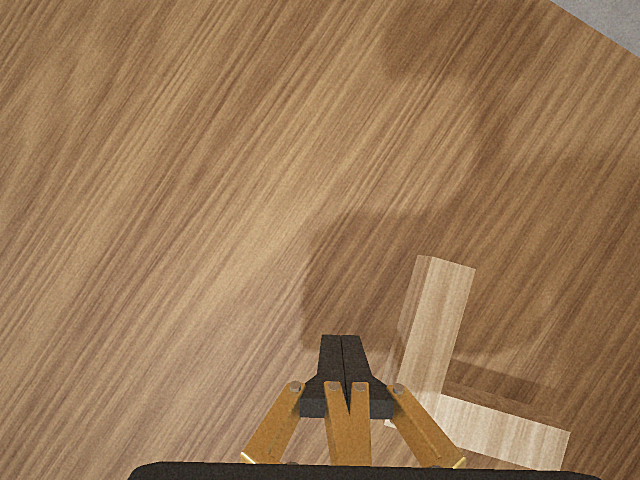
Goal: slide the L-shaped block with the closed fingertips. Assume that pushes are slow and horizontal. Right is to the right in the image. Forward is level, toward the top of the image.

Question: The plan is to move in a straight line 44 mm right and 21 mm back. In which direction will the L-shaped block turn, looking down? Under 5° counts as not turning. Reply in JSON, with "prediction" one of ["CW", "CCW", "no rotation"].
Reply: {"prediction": "CCW"}
